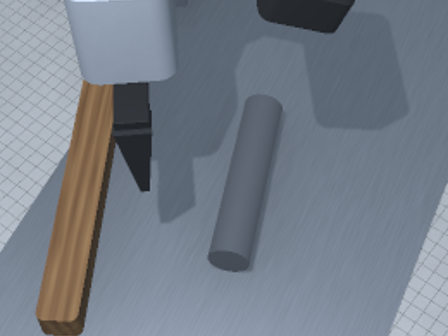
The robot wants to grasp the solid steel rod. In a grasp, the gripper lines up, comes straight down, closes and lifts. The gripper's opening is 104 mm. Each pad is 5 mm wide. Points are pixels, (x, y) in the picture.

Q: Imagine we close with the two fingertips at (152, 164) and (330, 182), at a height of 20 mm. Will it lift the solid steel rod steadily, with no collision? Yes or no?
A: No
